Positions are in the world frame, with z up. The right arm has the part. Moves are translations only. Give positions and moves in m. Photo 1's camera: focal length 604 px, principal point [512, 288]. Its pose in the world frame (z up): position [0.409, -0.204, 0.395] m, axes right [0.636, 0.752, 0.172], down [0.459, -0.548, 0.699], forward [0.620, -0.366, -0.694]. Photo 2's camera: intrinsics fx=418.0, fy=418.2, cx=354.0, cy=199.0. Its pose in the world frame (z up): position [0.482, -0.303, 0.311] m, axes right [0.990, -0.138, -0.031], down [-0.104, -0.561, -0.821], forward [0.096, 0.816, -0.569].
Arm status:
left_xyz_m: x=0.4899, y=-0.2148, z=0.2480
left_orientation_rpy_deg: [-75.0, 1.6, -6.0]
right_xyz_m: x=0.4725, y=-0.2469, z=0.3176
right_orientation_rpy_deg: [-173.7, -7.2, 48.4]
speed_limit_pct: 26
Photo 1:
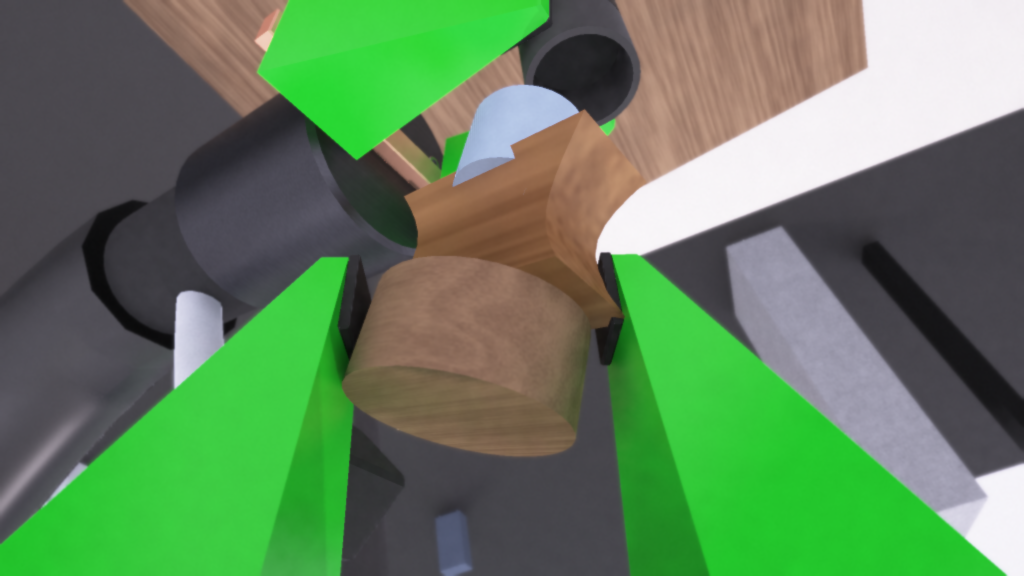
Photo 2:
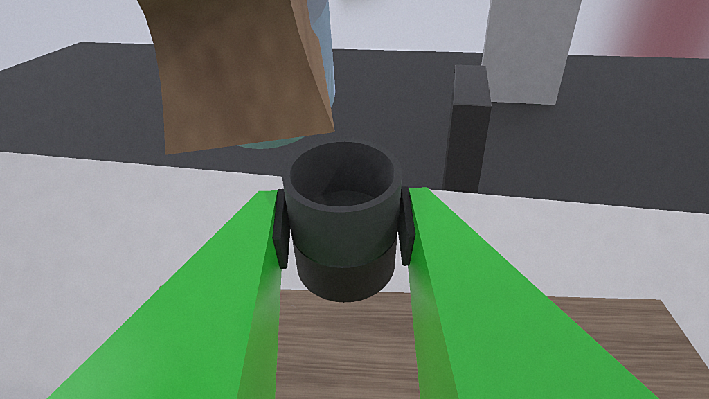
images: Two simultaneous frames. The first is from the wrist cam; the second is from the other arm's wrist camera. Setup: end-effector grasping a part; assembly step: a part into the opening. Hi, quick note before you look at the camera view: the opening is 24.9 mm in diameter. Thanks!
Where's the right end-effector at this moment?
x=0.4725, y=-0.2469, z=0.3176

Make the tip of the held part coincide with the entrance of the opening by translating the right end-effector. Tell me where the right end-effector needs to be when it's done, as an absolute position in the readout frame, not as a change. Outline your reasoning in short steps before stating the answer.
Now at x=0.4725, y=-0.2469, z=0.3176
Move by x=0.0137, y=0.0117, z=-0.0240
x: 0.4725 + 0.0137 = 0.4862
y: -0.2469 + 0.0117 = -0.2352
z: 0.3176 - 0.0240 = 0.2936
So: x=0.4862, y=-0.2352, z=0.2936
